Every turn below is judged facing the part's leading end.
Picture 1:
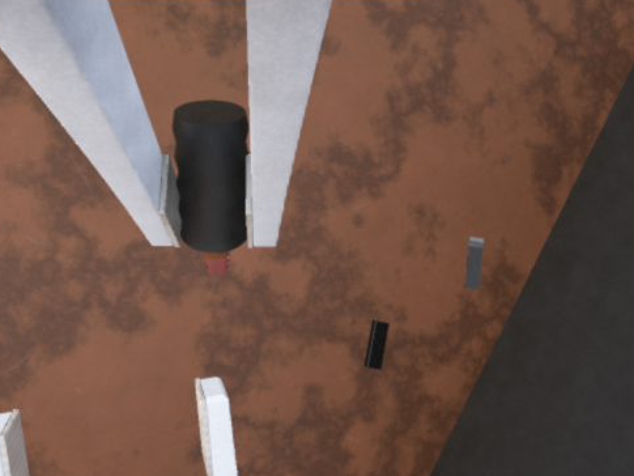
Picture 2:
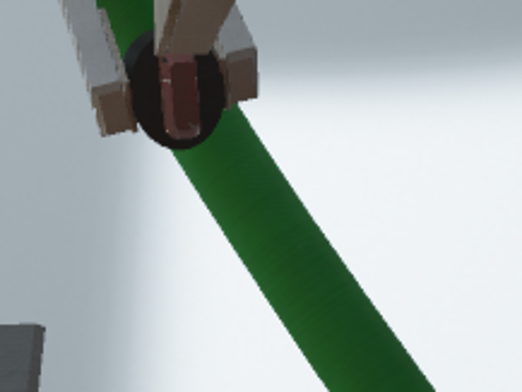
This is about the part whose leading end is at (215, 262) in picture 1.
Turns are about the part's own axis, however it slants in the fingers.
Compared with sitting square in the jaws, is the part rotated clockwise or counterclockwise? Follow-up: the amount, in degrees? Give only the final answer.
9 deg clockwise
